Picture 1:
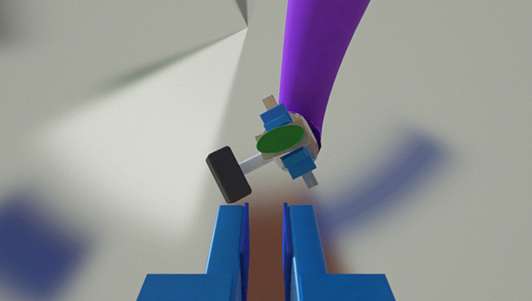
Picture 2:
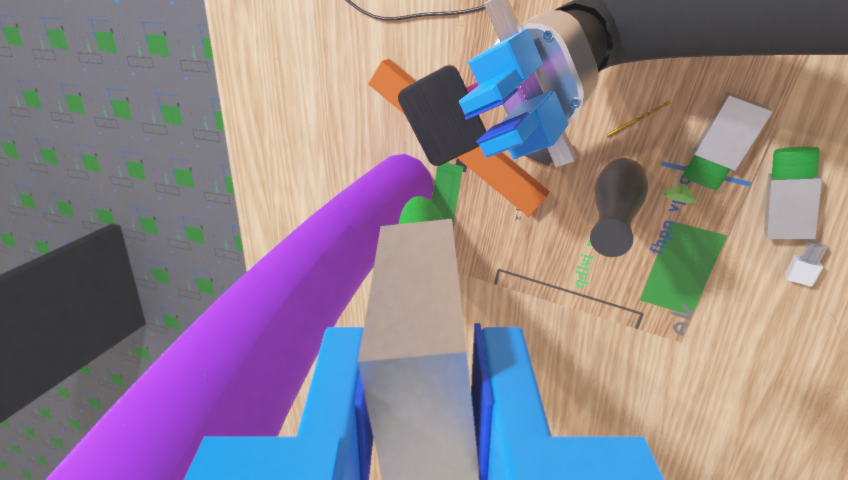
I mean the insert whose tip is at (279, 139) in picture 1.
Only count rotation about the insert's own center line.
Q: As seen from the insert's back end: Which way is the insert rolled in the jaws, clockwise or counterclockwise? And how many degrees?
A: counterclockwise, 7°
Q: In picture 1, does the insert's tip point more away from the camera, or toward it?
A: toward
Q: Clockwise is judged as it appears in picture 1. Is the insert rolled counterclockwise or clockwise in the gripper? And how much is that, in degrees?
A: clockwise, 7°
